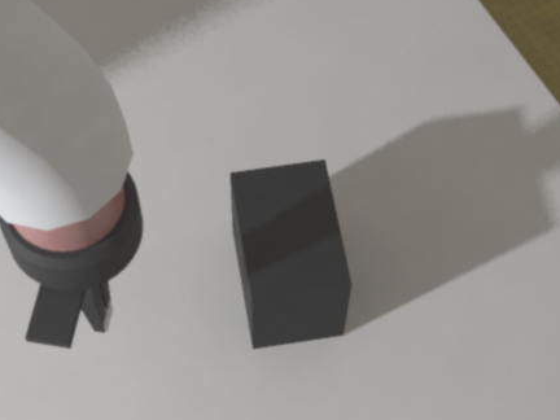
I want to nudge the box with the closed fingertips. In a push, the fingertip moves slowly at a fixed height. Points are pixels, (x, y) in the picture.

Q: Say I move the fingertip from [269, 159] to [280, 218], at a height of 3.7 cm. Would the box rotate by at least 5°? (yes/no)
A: no

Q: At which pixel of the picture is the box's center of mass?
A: [288, 256]

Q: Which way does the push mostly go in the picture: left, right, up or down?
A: down
